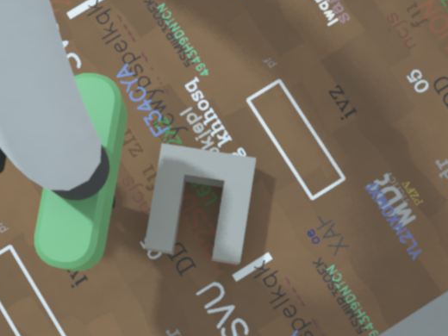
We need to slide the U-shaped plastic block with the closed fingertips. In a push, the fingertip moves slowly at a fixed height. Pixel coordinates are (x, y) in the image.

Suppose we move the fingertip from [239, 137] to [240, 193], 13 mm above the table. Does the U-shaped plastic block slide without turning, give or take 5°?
No
